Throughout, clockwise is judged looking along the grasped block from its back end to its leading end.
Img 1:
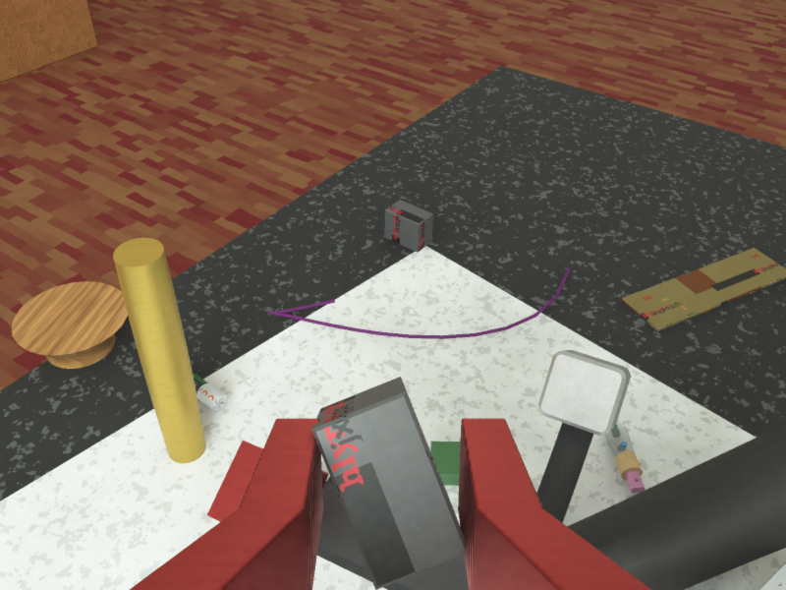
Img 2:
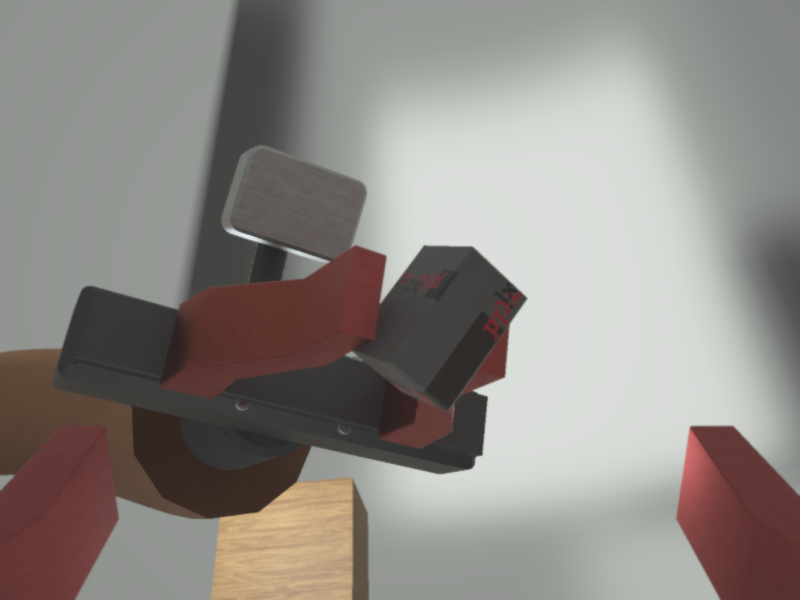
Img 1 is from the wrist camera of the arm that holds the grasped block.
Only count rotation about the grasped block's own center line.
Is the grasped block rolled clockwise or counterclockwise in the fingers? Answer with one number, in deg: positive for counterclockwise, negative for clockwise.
+22

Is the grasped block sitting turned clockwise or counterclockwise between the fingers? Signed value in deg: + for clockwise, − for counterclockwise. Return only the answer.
-22
